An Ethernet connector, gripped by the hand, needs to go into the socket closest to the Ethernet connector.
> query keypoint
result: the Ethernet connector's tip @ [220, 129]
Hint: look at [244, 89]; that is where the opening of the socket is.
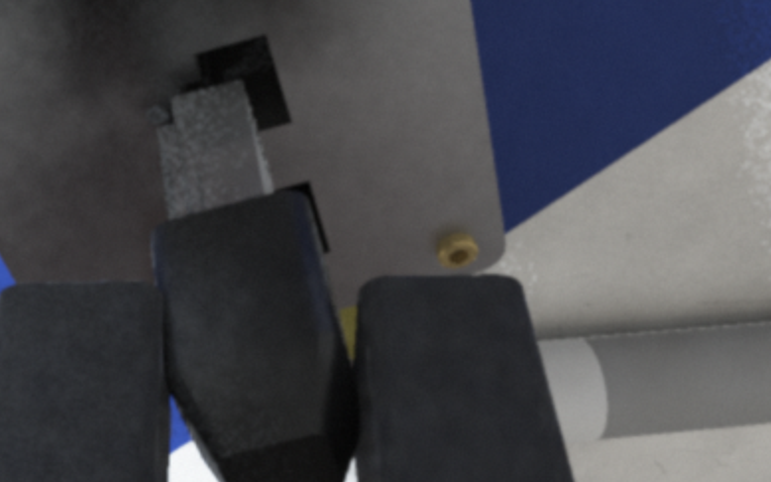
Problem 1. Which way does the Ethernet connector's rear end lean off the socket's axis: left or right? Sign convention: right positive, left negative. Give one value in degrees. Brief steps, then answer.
Leading end at [220, 129]
30 mm back along its center line: [270, 414]
If it were straight, that would be at [273, 411]
The difference has a component of 3.5 px left
At about 13.38 px/mm, that's 3.5 / 13.38 = 0.3 mm
Its rear end leans asin(0.3 / 30) = 1° that way, so its leading end points right
=> -1

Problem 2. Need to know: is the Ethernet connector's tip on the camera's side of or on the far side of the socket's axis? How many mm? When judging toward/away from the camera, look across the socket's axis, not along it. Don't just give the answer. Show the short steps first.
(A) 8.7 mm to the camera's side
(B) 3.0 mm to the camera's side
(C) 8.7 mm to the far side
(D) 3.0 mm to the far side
Leading end at [220, 129], socket at [244, 89]
Gap along the axis ≈ 1.5 mm
Pushed straight in, it lands at [218, 118]
Its miss has a component of 23.2 px away from the camera
Scale that way ≈ 7.66 px/mm
Offset = 23.2 / 7.66 = 3.0 mm
=> D

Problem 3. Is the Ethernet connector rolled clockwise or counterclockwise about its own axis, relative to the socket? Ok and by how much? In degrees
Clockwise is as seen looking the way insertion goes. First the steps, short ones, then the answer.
Across its leading end, its midline runs from [175, 141] to [265, 117]
Matched to the socket, that would run from [175, 141] to [265, 117]
So it's rolled about 0°
=> 0 degrees
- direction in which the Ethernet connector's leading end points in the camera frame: [-0.13, -0.62, 0.77]
